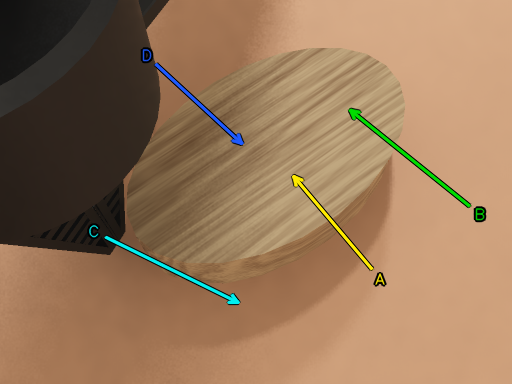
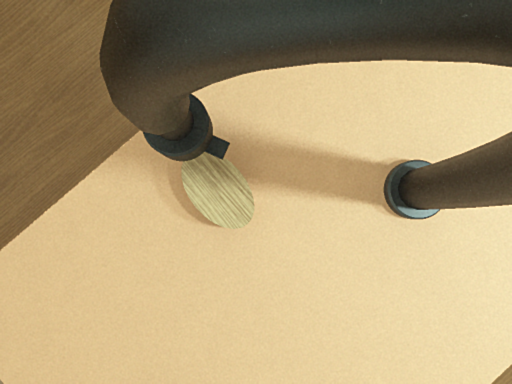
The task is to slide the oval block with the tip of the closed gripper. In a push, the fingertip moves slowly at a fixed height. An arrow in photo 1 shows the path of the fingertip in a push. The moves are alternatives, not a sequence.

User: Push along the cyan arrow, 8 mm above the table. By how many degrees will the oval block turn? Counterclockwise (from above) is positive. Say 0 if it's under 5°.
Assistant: 35

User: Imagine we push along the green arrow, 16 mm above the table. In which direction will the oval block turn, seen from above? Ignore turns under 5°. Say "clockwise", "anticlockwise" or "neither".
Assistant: anticlockwise
